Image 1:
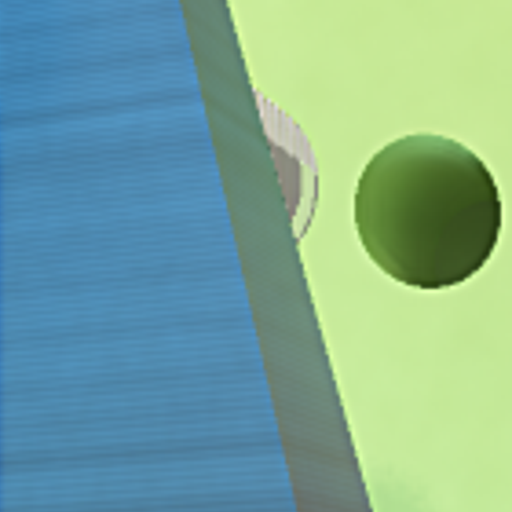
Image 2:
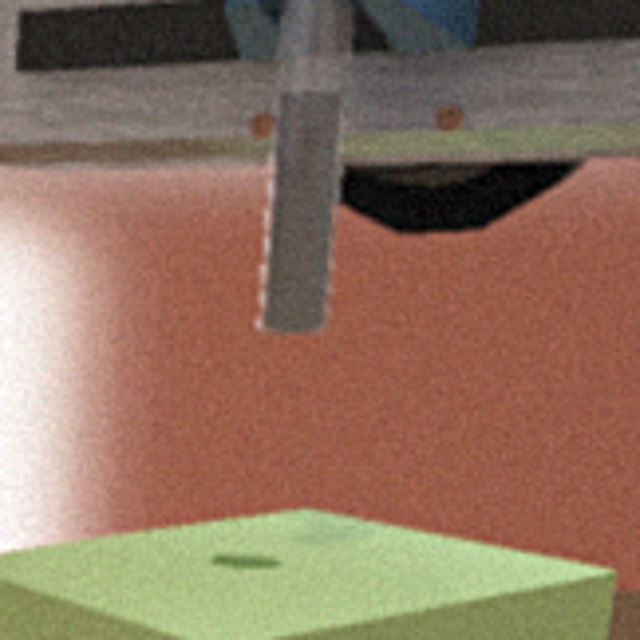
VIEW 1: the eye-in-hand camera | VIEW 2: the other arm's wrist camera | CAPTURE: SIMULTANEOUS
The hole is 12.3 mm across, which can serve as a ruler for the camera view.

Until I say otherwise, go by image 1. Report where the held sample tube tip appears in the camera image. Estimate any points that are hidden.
(238, 185)

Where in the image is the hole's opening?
(426, 209)

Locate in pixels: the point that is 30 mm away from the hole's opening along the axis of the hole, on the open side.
(332, 135)

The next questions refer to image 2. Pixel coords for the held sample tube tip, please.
(292, 332)

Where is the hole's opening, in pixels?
(245, 561)

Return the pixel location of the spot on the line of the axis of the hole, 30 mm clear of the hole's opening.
(257, 392)

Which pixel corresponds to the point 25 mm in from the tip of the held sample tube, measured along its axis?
(304, 181)

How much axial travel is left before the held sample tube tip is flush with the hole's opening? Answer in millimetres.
40.1 mm

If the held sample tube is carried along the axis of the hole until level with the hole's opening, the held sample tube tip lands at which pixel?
(275, 558)

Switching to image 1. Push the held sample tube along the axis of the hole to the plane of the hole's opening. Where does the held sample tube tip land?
(384, 275)

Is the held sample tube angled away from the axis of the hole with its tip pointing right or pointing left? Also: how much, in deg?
0°

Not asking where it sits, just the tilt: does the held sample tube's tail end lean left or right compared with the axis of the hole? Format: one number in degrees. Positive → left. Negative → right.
0

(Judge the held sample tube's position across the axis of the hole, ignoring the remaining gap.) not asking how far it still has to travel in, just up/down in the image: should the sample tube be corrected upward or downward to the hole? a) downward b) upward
b

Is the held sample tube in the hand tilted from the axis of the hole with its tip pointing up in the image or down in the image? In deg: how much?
0°

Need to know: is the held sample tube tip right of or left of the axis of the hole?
Left

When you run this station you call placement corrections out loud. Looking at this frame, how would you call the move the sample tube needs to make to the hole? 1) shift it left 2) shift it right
2
